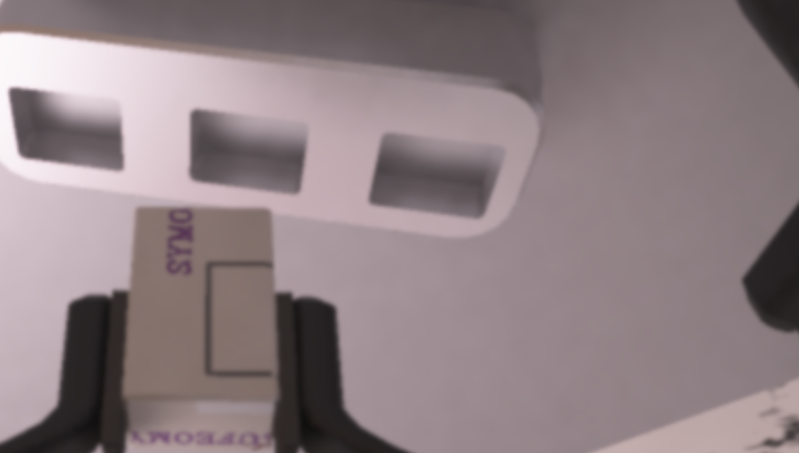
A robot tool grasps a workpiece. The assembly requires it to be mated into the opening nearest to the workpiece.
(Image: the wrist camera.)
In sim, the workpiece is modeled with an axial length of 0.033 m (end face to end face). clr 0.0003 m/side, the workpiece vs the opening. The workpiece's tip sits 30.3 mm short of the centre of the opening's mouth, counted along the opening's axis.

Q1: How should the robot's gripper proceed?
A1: Swing the workpiece's rear end 11.0° to the left and 6.2° toward the viewer, pivoting on its leading end. Move the workpiece 3.5 mm to the right and 5.6 mm away from the viewer. Then slide it straight in.
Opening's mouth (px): [246, 153]
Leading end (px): [202, 238]
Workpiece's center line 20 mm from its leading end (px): [201, 347]
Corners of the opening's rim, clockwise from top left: [190, 107], [310, 122], [300, 195], [188, 181]
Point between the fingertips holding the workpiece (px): [201, 309]
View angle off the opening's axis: 36.8°
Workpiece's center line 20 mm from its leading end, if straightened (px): [176, 333]
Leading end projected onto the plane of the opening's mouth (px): [234, 122]
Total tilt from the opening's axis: 12.6°
